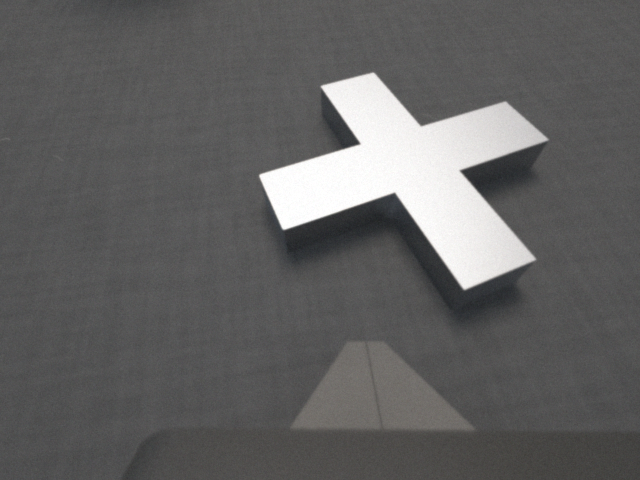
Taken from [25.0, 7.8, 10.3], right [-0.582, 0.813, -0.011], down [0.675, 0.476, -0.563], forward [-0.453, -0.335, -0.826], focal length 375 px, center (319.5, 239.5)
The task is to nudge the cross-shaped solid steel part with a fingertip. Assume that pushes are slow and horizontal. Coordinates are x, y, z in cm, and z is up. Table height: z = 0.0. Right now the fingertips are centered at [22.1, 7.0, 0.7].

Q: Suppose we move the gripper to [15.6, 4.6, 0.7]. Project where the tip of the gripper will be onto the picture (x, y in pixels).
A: [403, 171]

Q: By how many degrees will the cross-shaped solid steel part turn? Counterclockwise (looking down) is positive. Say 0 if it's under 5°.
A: 0
